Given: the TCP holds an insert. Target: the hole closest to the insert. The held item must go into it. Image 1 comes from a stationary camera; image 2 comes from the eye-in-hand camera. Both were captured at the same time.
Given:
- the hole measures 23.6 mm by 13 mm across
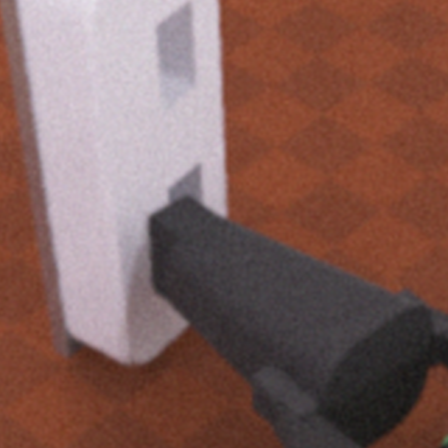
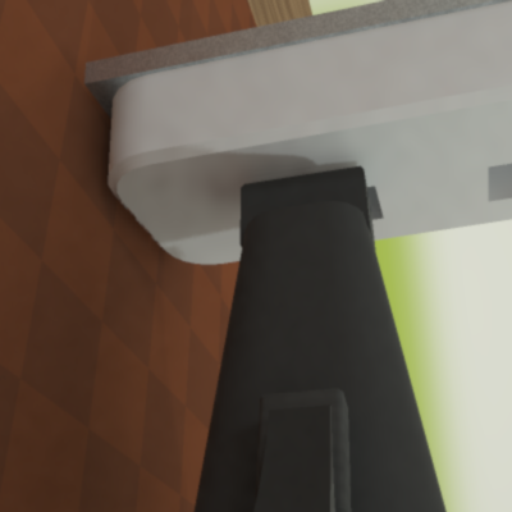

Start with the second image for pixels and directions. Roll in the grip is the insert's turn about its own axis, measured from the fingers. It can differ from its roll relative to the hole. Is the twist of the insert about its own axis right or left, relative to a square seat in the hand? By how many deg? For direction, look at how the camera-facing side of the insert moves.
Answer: 0°

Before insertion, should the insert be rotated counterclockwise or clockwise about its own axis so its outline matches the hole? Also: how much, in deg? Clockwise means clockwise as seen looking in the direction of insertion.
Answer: counterclockwise, 3°

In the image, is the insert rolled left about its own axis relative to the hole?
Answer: no

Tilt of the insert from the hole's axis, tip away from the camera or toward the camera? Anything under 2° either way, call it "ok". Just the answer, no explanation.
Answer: away

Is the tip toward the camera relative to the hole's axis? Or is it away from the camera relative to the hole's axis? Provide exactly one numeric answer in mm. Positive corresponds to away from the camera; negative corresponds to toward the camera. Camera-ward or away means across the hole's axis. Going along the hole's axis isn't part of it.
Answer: -9.9

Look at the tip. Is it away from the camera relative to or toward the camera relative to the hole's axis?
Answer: toward
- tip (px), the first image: (168, 241)
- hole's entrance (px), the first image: (186, 212)
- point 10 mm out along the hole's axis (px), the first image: (219, 228)
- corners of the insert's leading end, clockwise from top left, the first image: (147, 215), (185, 194), (188, 266), (152, 287)
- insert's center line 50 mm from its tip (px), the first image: (313, 342)
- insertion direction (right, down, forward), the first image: [-0.82, -0.45, 0.34]
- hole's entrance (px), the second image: (322, 211)
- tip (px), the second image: (307, 196)
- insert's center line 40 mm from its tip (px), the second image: (317, 381)
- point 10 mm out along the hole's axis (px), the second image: (325, 255)
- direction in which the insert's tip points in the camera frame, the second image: [-0.05, -0.84, 0.53]
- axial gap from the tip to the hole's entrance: 2.2 mm
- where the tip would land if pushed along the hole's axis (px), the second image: (307, 186)
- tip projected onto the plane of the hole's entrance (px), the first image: (161, 238)

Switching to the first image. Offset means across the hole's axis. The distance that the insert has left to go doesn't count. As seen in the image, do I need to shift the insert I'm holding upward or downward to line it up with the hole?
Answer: upward
